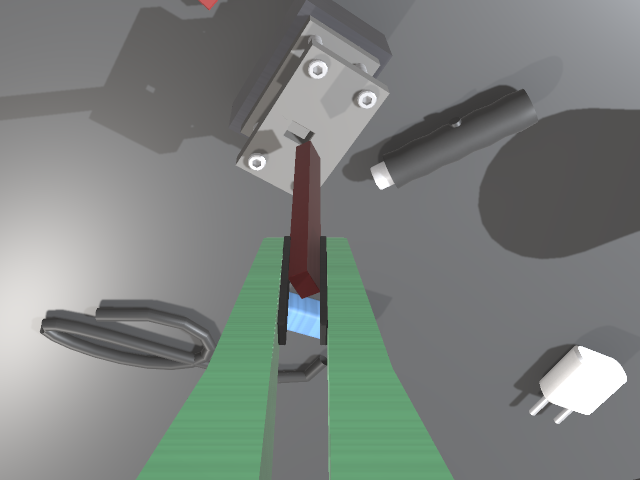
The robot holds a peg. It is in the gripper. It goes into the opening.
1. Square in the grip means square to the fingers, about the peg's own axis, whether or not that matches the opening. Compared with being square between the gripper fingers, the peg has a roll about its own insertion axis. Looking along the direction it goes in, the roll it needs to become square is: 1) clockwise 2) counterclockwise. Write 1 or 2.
1
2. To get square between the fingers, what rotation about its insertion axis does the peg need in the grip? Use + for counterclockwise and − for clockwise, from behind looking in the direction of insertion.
-26.3°
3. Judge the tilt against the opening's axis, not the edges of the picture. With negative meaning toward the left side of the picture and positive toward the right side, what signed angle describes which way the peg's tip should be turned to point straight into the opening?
-2.2°
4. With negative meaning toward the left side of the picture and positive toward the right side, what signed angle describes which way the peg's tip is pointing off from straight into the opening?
+2.2°
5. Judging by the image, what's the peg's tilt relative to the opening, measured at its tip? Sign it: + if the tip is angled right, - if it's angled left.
2.2°
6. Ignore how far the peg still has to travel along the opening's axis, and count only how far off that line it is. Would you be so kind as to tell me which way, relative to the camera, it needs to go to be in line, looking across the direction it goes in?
Toward the camera
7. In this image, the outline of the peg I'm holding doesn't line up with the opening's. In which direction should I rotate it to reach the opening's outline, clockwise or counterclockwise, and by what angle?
Counterclockwise, 30.9°.
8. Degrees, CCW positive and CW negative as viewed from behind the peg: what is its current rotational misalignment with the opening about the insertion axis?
-30.9°
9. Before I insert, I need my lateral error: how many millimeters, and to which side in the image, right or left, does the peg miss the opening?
3.0 mm, right
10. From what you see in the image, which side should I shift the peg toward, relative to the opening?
The left
